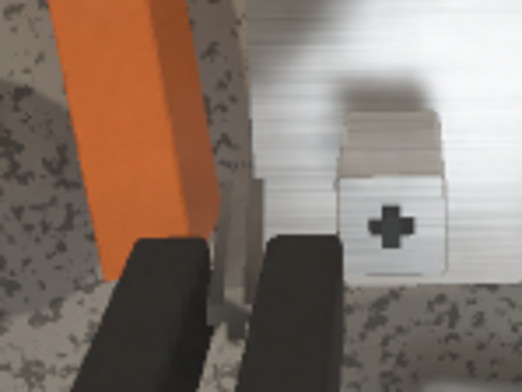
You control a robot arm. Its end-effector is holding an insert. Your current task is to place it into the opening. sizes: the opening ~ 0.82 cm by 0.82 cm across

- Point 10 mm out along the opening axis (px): [390, 253]
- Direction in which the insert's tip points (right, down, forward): [-0.11, -0.13, 0.98]
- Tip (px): [243, 186]
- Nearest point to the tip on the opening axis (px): [391, 228]

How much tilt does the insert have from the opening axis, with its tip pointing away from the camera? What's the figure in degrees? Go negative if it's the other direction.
6

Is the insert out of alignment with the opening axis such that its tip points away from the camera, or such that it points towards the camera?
Away
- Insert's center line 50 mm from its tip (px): [234, 312]
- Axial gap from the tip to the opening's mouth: 0.7 mm

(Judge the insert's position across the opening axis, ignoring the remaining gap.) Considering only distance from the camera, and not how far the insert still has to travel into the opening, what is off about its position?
It is too close to the camera

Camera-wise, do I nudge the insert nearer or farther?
farther
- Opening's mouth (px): [391, 226]

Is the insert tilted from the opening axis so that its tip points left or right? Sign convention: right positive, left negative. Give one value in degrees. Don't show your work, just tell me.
-6

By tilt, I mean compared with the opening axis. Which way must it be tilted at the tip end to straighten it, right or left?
right
